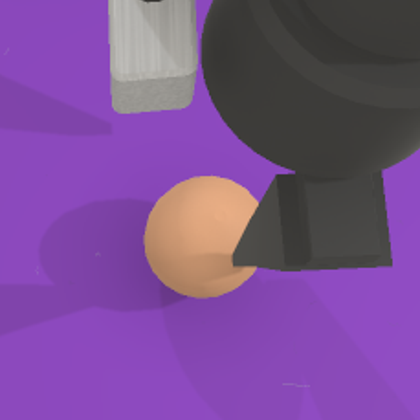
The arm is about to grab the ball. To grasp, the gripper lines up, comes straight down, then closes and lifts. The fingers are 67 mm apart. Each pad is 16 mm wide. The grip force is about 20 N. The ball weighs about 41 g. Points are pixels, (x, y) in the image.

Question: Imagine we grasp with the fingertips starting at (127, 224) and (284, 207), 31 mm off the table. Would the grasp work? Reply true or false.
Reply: true
